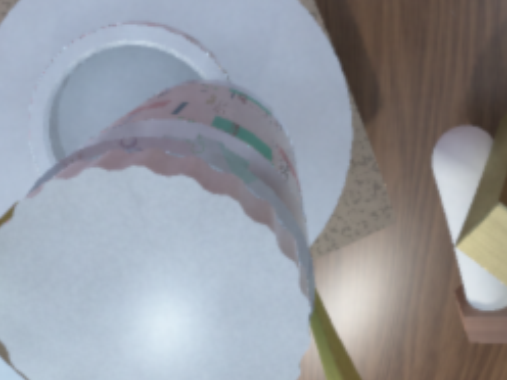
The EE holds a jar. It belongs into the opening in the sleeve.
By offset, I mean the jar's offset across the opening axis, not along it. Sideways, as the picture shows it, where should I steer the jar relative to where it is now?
Further left
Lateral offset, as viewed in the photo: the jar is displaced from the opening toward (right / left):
Right
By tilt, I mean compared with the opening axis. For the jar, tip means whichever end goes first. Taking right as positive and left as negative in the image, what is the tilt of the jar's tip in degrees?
7°
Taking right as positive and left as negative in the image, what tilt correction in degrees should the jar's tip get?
-7°
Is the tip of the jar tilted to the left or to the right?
The tip is tilted to the right.
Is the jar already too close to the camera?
No
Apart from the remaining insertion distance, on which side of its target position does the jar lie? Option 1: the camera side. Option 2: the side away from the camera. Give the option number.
2
